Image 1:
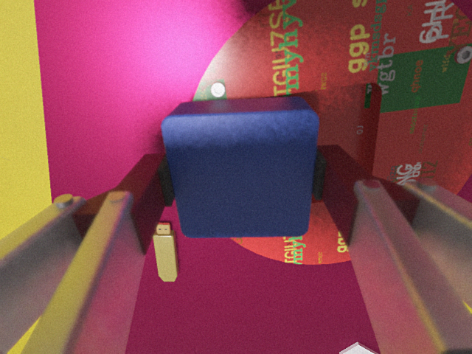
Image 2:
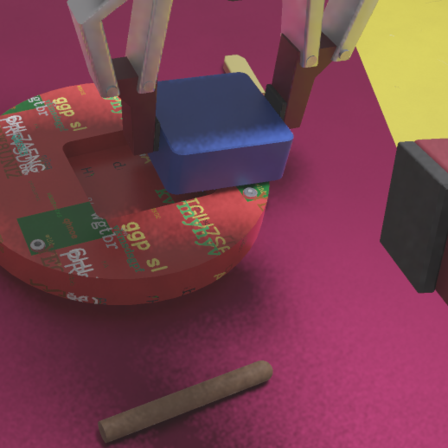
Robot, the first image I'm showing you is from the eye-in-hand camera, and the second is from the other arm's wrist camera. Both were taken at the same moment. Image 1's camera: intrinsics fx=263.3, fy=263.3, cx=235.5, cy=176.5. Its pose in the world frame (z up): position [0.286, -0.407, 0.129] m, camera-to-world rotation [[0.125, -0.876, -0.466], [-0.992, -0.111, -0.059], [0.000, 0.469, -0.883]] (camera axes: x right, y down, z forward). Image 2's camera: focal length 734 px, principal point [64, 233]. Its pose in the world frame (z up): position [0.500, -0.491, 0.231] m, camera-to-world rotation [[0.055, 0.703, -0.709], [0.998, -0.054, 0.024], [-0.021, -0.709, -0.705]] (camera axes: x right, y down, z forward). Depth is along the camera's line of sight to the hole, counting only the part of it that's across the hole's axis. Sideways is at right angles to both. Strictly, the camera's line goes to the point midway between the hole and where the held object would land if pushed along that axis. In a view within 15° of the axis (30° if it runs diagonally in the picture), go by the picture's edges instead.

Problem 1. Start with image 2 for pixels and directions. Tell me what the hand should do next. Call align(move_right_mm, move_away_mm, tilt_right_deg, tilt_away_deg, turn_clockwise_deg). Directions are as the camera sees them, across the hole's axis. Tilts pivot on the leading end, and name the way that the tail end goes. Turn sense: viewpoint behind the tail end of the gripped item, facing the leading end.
align(-30.2, -13.4, -2, -1, -5)

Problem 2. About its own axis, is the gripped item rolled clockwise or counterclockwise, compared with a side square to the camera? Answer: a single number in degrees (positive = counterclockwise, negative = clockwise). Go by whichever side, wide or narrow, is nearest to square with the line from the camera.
28
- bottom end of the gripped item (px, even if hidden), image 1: [242, 159]
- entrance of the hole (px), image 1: [313, 152]
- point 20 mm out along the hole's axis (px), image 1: [326, 172]
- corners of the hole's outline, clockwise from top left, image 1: [246, 99], [383, 80], [369, 196], [258, 209]
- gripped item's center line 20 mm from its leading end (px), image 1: [241, 180]
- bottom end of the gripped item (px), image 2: [205, 150]
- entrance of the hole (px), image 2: [136, 167]
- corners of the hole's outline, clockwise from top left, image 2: [59, 143], [168, 120], [220, 192], [99, 221]
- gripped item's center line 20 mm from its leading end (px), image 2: [212, 114]
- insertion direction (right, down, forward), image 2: [0.02, 0.71, 0.70]
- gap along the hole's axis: 2.4 mm
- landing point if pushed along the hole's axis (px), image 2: [204, 154]
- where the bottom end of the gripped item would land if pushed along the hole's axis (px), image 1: [242, 157]
